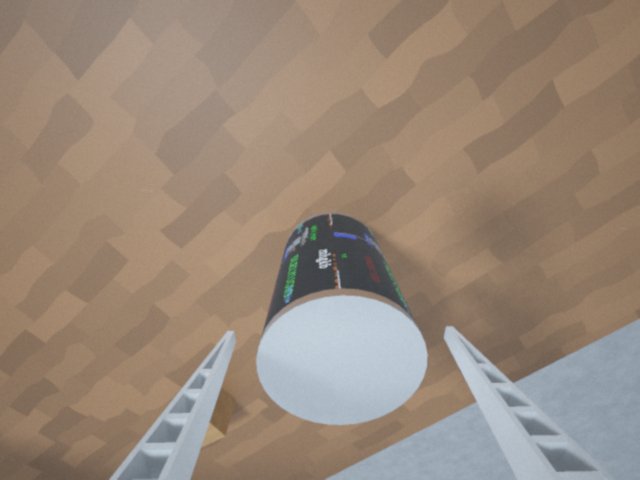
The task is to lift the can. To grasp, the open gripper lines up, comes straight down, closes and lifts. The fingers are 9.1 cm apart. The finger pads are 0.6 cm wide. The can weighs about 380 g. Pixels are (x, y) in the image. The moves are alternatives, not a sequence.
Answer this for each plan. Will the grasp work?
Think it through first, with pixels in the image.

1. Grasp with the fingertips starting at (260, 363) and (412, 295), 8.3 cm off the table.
Way in: clear.
The fingers overlap it by 2.7 cm from their tips.
Width at the pads: 7.3 cm
Once gripped, the pads press on it head-on.
Weight: about 380 g
Center of mass: (335, 296), 0.2 cm horizontally from the middle of where it's gripped
The pads can hold that.
Answer: Yes.

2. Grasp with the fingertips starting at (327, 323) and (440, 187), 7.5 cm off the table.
Way in: a finger hits the can at (335, 377).
Answer: No.

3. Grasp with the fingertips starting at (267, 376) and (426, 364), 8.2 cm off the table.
Way in: clear.
The fingers overlap it by 2.8 cm from their tips.
They meet a corner or a slope.
That's too steep for friction to hold.
Answer: No.

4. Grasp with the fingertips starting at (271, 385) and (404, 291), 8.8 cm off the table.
Way in: clear.
The fingers overlap it by 2.2 cm from their tips.
Width at the pads: 7.3 cm
Once gripped, the pads press on it head-on.
Weight: about 380 g
Center of mass: (335, 296), 0.3 cm horizontally from the middle of where it's gripped
The pads can hold that.
Answer: Yes.

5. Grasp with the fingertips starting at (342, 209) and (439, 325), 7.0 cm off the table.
Way in: clear.
The fingers overlap it by 4.0 cm from their tips.
They meet a corner or a slope.
That's too steep for friction to hold.
Answer: No.
